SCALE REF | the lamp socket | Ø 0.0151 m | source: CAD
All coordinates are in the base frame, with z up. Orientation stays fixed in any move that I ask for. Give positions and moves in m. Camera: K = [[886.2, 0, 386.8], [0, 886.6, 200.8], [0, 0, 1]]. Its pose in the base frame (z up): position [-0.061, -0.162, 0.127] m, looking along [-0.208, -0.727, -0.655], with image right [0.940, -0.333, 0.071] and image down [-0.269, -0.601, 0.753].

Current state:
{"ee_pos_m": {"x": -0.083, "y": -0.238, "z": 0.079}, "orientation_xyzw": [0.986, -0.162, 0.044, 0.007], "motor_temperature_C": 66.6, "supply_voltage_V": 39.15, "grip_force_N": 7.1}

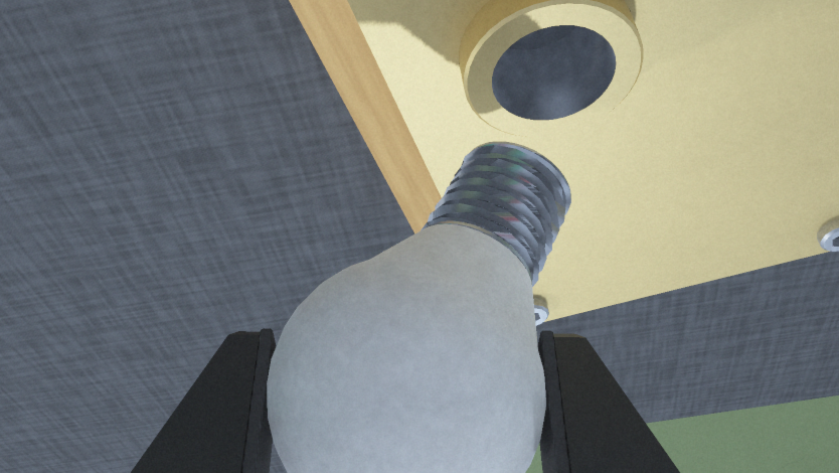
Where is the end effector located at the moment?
{"x": -0.083, "y": -0.238, "z": 0.079}
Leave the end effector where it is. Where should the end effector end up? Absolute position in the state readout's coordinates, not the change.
{"x": -0.083, "y": -0.238, "z": 0.079}
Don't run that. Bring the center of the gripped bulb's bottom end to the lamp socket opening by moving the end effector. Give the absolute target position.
{"x": -0.076, "y": -0.234, "z": 0.068}
